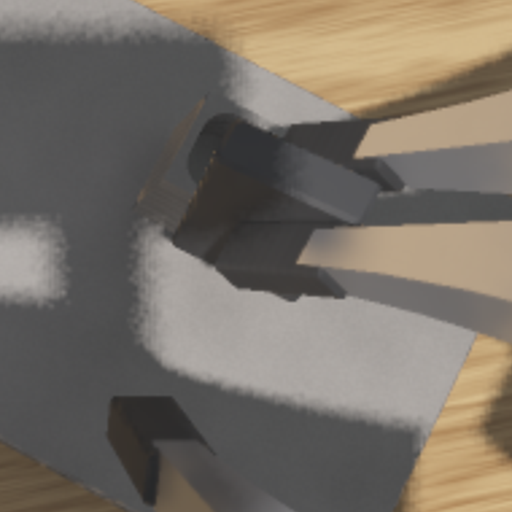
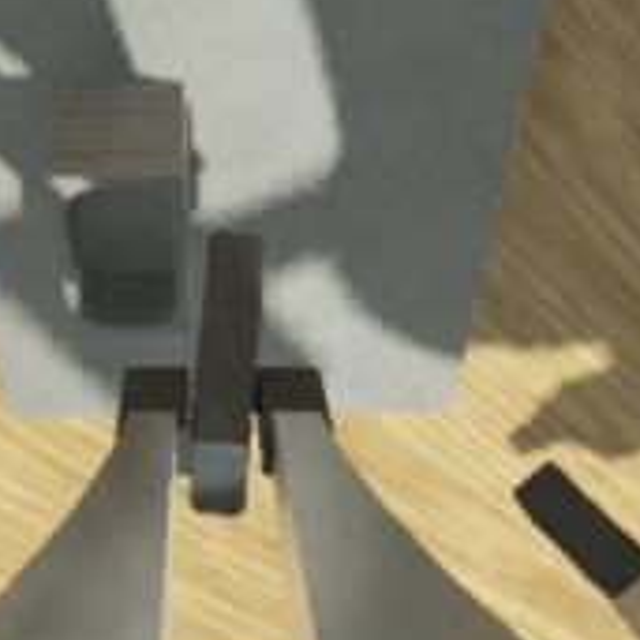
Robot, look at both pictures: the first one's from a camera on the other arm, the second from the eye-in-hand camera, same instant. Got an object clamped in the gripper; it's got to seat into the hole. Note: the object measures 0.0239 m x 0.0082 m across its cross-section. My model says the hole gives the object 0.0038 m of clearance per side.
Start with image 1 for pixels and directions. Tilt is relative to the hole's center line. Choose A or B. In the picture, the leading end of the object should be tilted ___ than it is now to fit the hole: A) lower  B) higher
B

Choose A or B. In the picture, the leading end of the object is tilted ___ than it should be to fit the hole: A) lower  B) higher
A

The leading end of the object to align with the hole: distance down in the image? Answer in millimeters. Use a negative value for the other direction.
-15

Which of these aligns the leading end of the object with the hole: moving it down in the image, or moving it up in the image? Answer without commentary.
up

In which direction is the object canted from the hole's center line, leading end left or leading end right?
right

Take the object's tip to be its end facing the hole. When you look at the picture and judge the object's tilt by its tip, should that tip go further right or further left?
The tip should go further left.

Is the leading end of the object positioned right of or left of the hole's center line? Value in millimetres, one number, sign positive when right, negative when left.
-8

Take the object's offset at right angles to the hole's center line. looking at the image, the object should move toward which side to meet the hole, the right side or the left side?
the right side
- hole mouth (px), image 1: (273, 179)
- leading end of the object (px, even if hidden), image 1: (240, 257)
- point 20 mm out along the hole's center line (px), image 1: (321, 144)
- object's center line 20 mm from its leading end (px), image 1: (271, 209)
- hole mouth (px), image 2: (123, 261)
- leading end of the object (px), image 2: (236, 275)
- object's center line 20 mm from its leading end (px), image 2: (226, 392)
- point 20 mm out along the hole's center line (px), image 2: (117, 363)
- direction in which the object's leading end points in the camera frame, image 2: [0.09, -0.86, 0.51]
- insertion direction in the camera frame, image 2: [0.00, -0.76, 0.65]
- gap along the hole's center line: 3 mm
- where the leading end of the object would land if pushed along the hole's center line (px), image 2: (236, 259)
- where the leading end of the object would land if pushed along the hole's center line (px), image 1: (233, 261)
